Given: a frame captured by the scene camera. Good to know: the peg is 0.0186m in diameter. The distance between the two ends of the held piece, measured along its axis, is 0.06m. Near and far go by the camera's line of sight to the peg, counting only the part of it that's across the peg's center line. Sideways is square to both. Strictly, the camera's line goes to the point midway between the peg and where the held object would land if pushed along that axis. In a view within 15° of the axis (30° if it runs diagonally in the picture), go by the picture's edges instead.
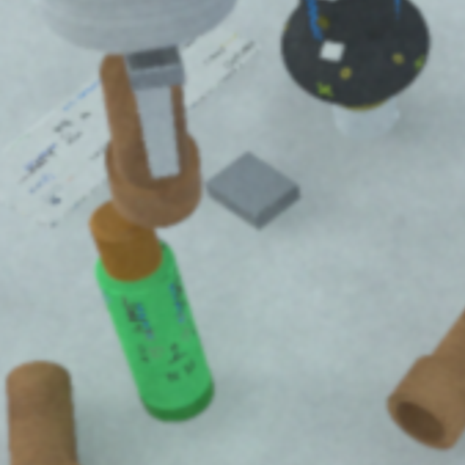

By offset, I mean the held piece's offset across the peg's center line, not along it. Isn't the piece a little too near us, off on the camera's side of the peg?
No

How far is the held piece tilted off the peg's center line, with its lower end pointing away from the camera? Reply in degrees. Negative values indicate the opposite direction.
+15

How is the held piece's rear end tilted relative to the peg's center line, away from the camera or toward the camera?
Toward
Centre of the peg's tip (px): [118, 215]
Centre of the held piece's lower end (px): [156, 189]
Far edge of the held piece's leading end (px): [145, 152]
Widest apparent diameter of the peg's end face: 49 px
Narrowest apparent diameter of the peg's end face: 34 px
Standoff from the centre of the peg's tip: 3.7 mm
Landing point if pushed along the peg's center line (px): [159, 198]
